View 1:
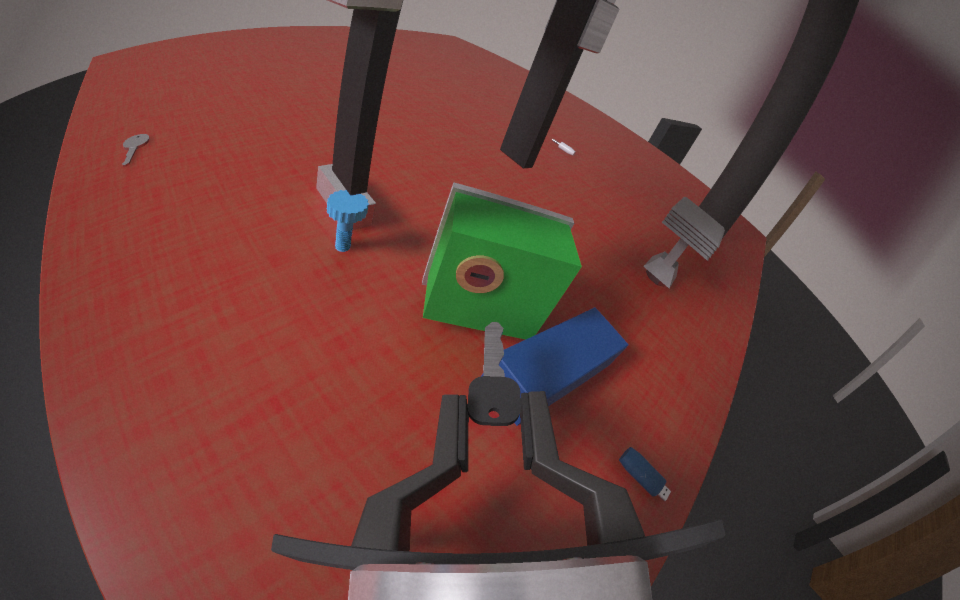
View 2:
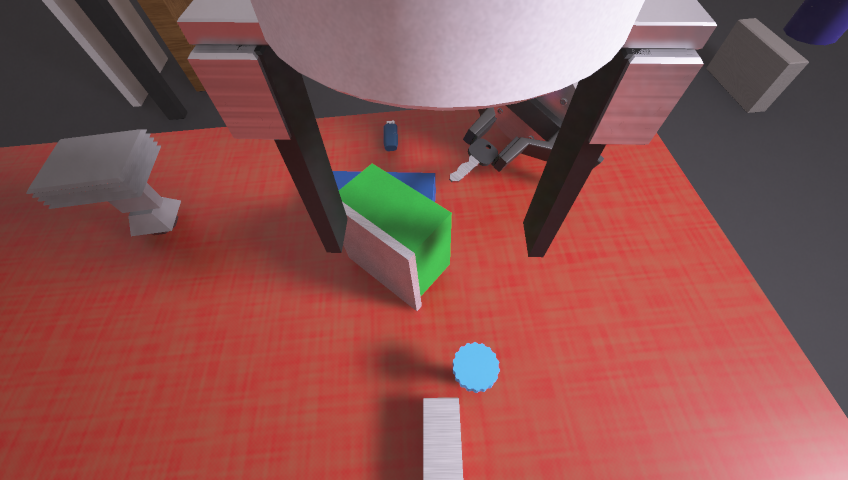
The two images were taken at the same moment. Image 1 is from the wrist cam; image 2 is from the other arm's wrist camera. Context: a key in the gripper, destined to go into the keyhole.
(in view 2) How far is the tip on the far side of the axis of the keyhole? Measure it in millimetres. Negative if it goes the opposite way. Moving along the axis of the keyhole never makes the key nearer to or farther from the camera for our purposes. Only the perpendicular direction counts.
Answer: 0.2
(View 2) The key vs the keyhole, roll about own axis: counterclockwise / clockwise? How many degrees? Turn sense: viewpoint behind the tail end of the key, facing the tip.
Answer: Counterclockwise, 16°
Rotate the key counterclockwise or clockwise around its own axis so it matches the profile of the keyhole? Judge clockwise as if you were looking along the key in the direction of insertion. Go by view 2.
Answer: Clockwise
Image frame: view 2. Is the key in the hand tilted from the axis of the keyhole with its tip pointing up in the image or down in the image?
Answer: Up
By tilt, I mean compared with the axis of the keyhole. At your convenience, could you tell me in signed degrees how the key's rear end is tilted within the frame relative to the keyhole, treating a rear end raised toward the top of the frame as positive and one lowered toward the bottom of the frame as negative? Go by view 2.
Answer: -2°
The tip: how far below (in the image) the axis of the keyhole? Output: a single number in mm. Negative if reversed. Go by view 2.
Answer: -6.1
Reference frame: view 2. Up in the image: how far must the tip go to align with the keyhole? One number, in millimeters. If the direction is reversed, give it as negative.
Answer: -6.1
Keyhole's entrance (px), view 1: [479, 276]
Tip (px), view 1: [494, 323]
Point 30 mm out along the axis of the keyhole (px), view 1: [479, 326]
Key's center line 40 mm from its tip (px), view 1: [494, 413]
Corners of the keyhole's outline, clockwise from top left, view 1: [471, 272], [489, 276], [487, 280], [469, 276]
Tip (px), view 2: [450, 180]
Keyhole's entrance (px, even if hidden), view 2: [428, 215]
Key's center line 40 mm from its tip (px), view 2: [487, 148]
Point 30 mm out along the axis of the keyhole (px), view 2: [458, 186]
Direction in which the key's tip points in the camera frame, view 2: [-0.67, 0.63, -0.40]
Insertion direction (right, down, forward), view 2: [-0.64, 0.66, -0.39]
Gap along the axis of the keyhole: 29.1 mm
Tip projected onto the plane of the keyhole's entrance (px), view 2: [421, 208]
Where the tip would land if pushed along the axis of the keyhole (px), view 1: [493, 274]
